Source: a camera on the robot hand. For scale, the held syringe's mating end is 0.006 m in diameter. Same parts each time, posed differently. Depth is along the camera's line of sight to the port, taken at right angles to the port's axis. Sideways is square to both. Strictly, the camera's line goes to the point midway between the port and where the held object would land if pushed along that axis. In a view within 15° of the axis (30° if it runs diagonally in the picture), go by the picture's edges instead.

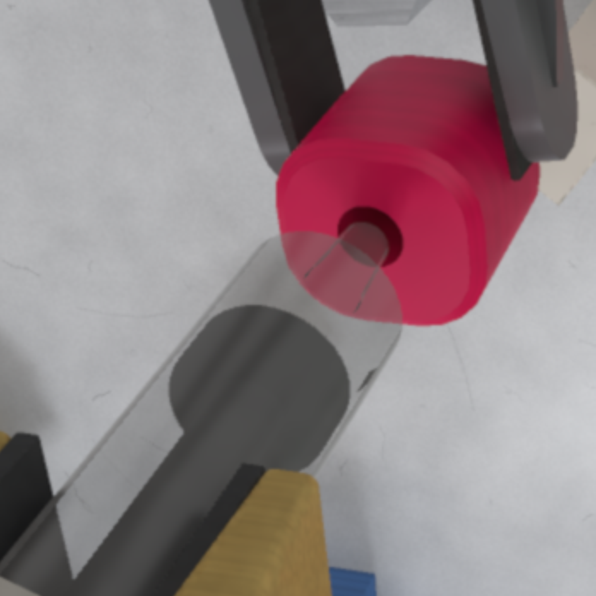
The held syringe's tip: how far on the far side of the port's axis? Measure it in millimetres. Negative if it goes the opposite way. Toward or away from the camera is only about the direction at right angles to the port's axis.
0.0
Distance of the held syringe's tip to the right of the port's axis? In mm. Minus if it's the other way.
0.0
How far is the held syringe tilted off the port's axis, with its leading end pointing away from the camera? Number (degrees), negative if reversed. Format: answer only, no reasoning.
0

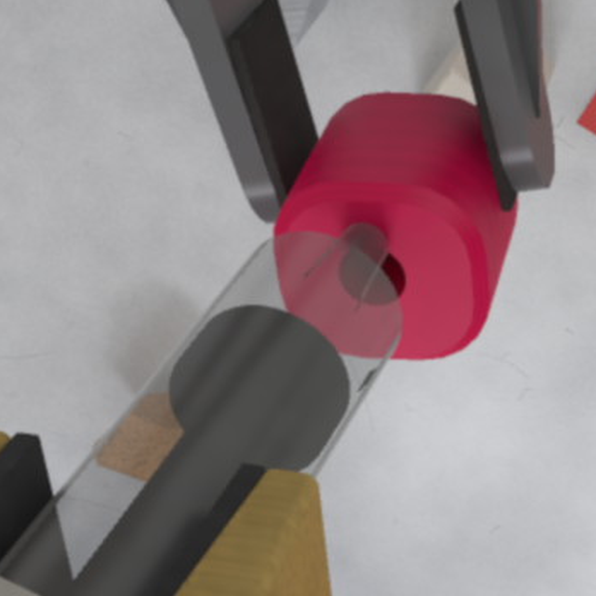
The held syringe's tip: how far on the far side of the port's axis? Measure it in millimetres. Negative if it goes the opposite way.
-3.7
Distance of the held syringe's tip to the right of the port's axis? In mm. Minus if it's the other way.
-1.9

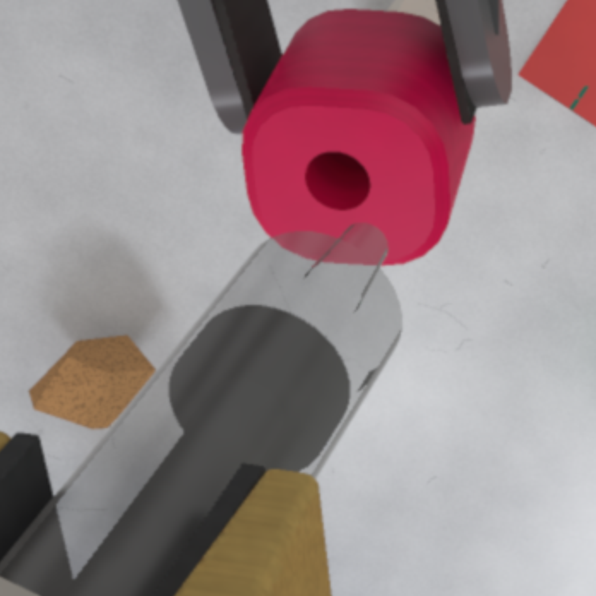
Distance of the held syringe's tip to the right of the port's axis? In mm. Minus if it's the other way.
+5.1

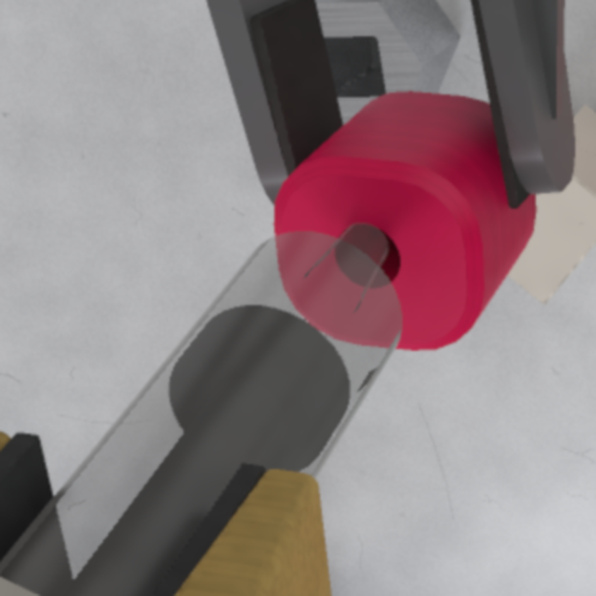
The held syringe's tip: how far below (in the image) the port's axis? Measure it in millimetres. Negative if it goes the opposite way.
-1.7
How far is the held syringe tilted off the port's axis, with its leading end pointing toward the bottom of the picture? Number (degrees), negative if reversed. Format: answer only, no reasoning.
-6

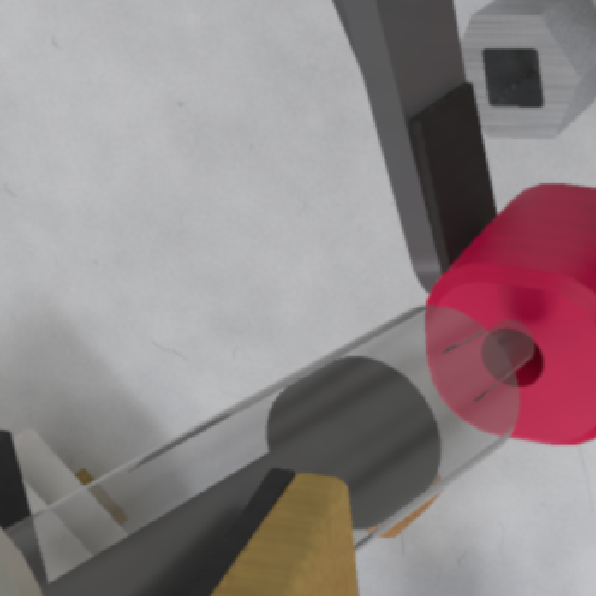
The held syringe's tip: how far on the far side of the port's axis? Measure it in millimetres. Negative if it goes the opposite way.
-3.9
